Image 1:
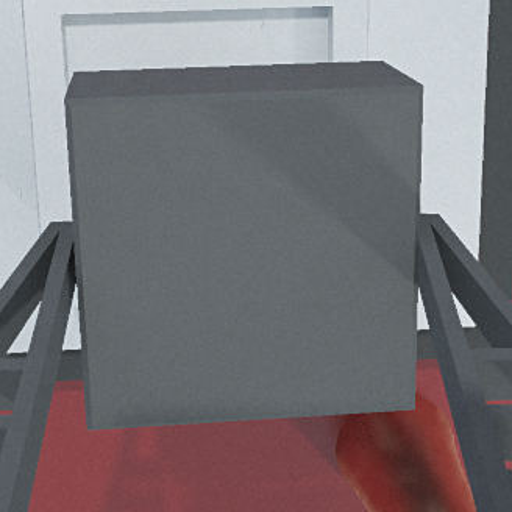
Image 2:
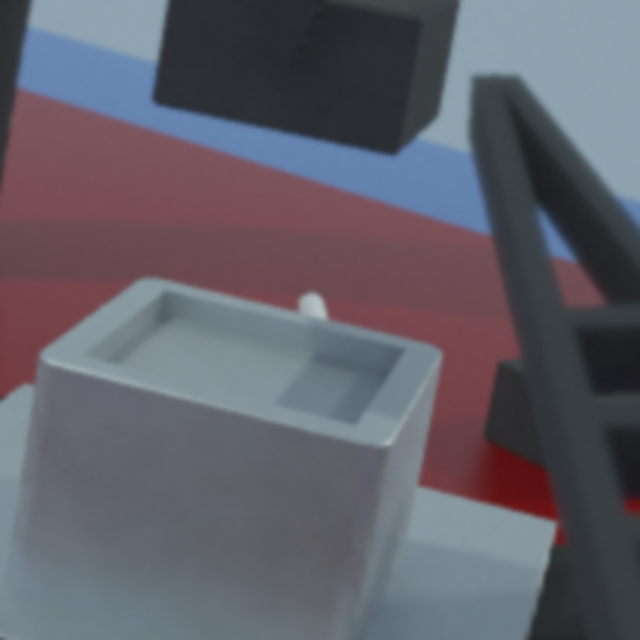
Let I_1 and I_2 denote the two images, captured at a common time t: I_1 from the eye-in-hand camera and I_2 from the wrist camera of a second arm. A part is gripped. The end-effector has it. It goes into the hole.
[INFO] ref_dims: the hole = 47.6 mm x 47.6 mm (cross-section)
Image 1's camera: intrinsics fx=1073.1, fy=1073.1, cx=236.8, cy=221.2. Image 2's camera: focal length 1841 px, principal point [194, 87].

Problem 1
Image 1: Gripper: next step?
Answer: It's lined up and straight, so push it straight in.

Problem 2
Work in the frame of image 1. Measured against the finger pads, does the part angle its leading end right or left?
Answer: Left
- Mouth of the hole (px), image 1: [202, 144]
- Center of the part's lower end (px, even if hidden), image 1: [233, 213]
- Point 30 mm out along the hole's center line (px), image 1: [214, 184]
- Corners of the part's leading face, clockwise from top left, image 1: [80, 76], [375, 65], [371, 337], [98, 353]
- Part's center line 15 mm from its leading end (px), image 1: [243, 244]
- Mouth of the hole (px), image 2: [252, 352]
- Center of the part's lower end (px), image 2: [300, 113]
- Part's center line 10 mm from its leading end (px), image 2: [310, 57]
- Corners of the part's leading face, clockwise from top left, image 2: [156, 105], [221, 76], [433, 120], [393, 157]
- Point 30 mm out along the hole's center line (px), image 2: [280, 189]
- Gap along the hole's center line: 44 mm
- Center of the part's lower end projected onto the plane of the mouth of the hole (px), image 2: [259, 350]
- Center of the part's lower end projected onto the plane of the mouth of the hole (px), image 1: [211, 148]
